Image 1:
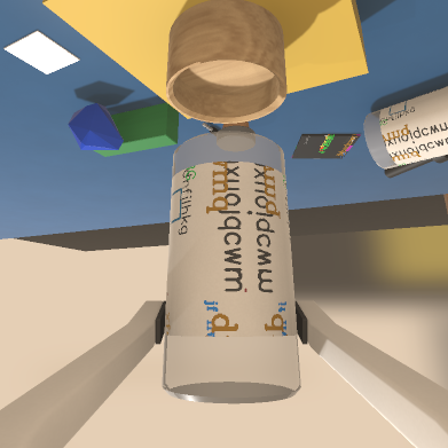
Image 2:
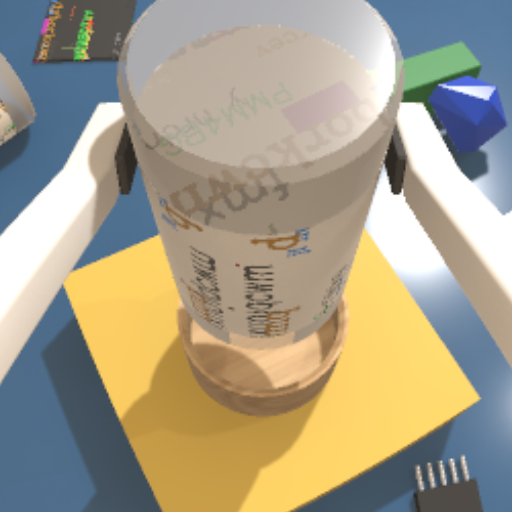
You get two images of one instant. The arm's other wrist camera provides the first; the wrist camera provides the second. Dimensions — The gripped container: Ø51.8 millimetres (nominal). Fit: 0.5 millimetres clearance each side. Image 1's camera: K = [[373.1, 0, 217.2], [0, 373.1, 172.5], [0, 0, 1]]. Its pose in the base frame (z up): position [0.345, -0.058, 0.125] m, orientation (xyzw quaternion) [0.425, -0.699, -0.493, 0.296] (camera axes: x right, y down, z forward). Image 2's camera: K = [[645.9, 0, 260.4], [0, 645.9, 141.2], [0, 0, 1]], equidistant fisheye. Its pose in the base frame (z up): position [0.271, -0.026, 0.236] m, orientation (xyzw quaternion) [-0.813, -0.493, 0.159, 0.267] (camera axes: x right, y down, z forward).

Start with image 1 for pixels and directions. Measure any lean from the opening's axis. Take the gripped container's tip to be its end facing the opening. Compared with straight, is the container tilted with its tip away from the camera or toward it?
It's tilted with its tip away from the camera.

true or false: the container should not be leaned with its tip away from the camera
true

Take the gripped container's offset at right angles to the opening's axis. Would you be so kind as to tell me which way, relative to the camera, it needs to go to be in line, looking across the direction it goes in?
Toward the camera

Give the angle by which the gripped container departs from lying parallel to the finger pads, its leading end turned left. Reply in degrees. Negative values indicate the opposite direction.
0

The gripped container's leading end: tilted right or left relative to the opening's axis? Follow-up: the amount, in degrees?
0°
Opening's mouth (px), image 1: (226, 95)
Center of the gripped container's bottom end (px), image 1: (228, 155)
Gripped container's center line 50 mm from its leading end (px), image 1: (229, 262)
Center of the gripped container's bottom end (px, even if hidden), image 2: (260, 269)
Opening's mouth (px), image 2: (263, 313)
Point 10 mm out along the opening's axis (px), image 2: (263, 303)
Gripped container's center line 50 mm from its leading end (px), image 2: (260, 188)
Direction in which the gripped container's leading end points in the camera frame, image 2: [0.00, 0.56, 0.83]
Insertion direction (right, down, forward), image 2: [0.00, 0.59, 0.81]
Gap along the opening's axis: 31 mm
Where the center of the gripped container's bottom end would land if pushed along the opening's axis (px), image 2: (260, 306)
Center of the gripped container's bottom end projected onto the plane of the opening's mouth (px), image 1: (228, 98)
